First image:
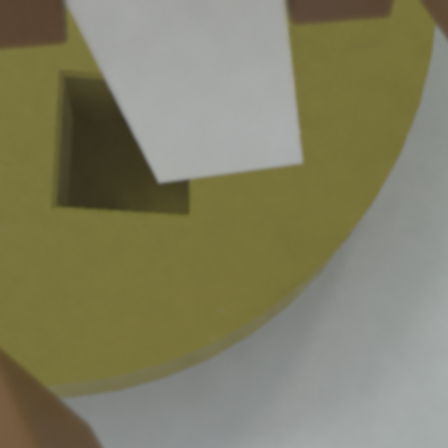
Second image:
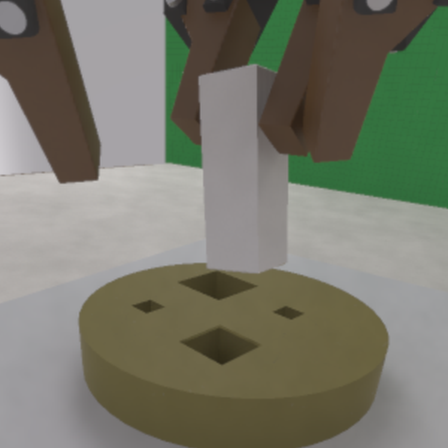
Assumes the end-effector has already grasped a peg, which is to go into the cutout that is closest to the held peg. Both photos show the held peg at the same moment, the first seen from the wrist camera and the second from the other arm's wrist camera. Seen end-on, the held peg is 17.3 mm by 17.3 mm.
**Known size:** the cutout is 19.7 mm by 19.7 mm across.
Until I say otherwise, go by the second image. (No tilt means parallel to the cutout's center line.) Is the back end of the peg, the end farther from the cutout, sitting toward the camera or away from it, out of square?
Away from it
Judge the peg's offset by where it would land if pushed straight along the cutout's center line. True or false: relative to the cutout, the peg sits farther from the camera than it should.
False
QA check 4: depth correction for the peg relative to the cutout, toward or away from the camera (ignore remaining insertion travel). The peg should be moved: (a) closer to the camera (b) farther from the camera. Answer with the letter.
b
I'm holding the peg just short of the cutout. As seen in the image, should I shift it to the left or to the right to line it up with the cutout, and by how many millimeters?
To the left, 6.7 mm
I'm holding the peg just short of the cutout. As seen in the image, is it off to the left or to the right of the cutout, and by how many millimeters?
To the right, 6.7 mm
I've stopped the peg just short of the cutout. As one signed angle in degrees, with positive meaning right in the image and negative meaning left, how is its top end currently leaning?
-6°
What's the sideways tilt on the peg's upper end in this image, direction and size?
Left, 6°
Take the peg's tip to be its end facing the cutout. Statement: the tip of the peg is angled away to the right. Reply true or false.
true
